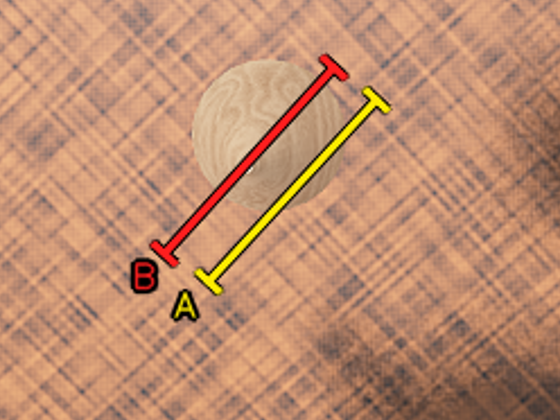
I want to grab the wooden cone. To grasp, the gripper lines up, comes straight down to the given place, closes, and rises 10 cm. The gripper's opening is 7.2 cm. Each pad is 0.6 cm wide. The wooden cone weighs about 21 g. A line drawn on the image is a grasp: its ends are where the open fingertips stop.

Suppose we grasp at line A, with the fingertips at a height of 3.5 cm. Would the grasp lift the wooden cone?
No.
